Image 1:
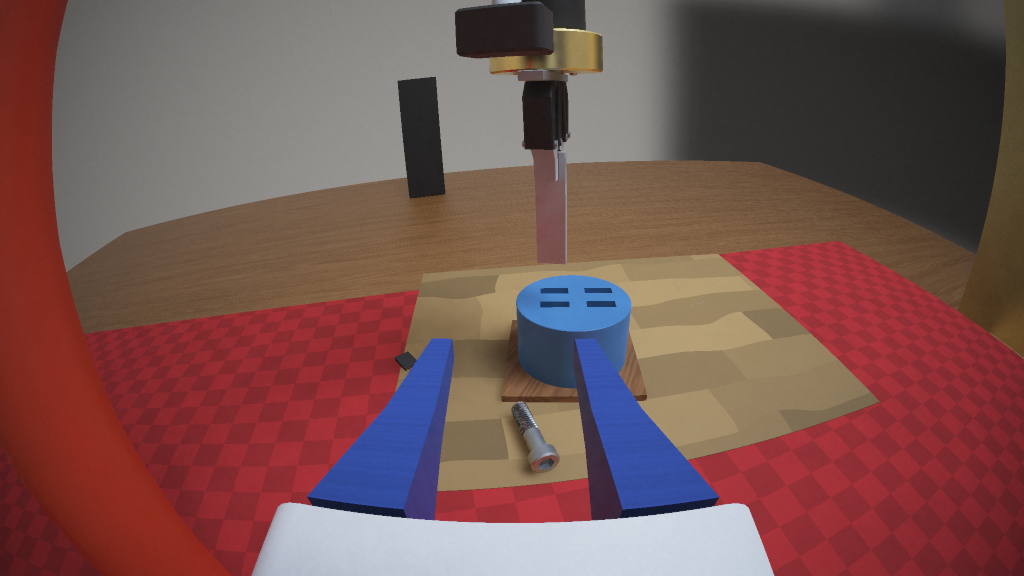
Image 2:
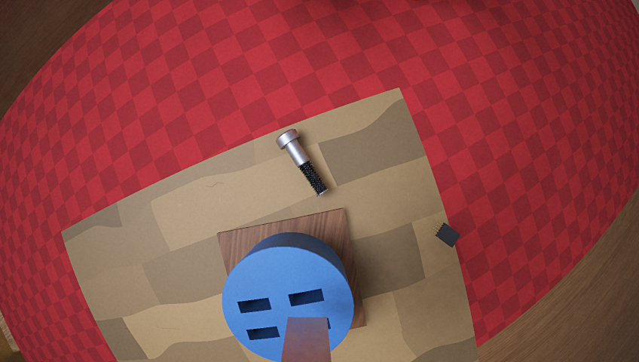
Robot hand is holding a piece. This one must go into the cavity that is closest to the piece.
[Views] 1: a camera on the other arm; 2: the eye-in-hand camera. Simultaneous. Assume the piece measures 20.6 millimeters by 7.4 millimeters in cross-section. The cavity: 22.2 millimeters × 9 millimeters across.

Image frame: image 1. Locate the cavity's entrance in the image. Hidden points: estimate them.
(554, 304)
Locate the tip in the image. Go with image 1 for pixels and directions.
(552, 261)
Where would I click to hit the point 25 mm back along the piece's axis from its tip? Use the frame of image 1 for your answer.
(551, 228)
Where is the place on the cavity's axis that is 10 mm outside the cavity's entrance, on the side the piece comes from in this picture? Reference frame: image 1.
(554, 292)
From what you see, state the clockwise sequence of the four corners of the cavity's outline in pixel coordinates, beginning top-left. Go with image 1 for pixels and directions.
(540, 301), (569, 301), (569, 307), (540, 307)
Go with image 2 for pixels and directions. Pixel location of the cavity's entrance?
(306, 297)
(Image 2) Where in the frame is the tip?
(307, 322)
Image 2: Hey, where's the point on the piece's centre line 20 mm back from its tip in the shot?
(306, 344)
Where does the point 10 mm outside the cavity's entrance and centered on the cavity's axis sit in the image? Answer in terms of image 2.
(305, 304)
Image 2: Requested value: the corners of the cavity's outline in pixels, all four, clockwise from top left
(287, 294), (321, 288), (324, 300), (291, 306)
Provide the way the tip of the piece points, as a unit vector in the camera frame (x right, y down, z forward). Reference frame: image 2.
[-0.02, -0.05, 1.00]
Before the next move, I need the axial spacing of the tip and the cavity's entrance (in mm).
35
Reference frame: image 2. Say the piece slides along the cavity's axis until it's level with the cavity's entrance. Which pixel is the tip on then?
(309, 297)
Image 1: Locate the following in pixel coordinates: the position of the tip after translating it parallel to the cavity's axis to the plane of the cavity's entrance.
(552, 304)
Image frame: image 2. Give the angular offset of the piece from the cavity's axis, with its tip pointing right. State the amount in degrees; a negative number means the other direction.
-1
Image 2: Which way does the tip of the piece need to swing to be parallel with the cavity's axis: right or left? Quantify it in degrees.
1° right
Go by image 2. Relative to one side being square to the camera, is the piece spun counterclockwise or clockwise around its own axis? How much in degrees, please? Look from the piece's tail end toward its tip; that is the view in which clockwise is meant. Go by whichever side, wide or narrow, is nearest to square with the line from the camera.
2° counterclockwise
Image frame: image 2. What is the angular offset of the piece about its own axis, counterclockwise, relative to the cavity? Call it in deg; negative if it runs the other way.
-12
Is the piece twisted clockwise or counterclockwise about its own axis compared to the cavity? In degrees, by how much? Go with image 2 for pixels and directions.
12° clockwise
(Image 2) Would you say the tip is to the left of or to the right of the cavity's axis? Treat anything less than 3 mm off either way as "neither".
neither
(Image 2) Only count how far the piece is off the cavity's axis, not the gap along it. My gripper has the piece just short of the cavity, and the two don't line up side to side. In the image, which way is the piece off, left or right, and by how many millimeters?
Right, 2 mm
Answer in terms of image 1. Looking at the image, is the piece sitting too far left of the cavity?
Yes
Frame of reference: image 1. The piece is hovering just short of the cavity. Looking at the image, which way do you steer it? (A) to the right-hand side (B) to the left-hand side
A
